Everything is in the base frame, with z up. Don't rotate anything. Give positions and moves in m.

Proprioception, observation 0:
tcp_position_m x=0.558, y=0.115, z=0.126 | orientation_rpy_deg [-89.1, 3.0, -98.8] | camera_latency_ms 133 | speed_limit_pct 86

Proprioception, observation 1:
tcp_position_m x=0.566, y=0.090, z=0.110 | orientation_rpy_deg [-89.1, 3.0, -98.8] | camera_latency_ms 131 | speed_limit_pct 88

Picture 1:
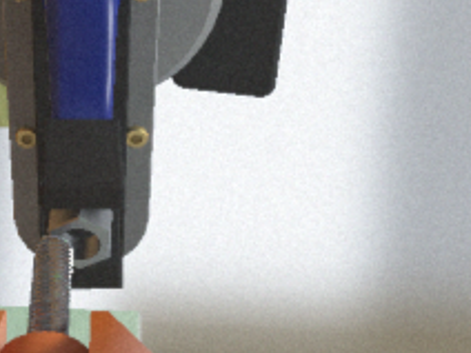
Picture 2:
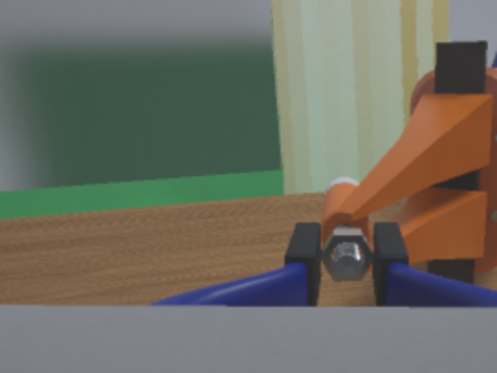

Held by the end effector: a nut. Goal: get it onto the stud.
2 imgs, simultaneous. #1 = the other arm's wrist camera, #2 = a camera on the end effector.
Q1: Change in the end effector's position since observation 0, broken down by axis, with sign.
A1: x=0.008, y=-0.025, z=-0.016
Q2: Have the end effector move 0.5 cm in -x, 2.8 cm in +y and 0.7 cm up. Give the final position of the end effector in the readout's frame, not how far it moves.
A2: x=0.561, y=0.118, z=0.117
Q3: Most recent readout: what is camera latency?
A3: 131 ms
